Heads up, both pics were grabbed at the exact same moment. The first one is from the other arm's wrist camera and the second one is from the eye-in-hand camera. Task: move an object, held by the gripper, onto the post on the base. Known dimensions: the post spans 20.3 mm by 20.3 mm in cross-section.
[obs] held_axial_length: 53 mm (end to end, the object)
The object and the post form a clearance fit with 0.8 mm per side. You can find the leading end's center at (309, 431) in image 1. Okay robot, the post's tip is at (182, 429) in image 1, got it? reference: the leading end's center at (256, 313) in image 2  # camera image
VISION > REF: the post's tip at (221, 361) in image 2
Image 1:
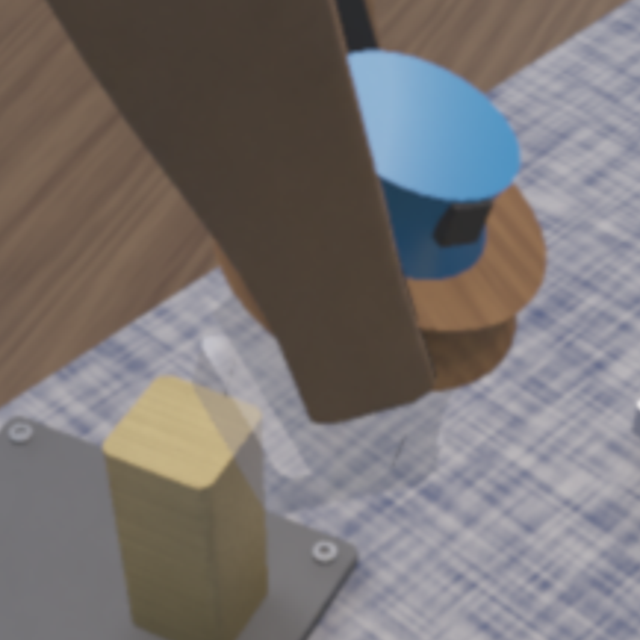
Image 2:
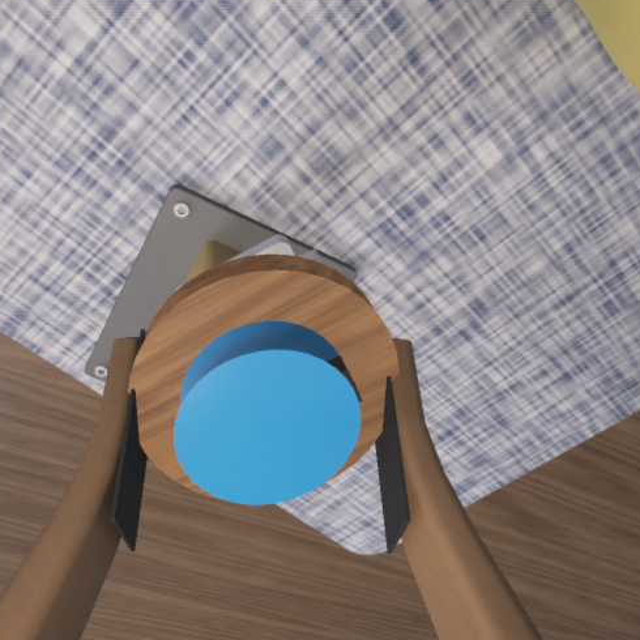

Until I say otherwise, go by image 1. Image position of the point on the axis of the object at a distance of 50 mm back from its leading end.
(411, 146)
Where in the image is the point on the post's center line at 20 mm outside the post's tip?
(172, 331)
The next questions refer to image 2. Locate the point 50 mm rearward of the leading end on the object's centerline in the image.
(266, 420)
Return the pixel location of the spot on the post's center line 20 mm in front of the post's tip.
(220, 414)
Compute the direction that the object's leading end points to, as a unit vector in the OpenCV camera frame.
[-0.04, -0.34, 0.94]
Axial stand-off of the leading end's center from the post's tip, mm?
7.8 mm
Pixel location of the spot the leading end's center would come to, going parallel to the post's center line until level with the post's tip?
(255, 295)
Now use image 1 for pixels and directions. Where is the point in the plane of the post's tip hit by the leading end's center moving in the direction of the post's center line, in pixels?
(309, 467)
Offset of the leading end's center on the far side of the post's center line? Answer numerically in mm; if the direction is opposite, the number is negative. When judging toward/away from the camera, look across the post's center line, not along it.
-10.0
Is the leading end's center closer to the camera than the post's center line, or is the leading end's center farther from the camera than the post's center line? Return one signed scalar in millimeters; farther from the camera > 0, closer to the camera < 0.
-10.0
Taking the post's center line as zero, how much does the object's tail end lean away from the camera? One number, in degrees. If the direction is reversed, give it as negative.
-1
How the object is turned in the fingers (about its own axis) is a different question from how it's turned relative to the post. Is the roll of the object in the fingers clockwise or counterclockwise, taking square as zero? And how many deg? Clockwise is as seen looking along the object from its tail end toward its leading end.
Counterclockwise, 28°
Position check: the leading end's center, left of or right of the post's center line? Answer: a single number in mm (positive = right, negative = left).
20.1
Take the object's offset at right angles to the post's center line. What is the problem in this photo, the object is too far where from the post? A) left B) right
B
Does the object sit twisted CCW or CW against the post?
It sits twisted 34° CW.
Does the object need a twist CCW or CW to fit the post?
It needs a 34° twist CCW.
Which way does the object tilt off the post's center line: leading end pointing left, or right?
Left
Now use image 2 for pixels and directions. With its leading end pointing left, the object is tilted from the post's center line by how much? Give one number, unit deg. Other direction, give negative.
0
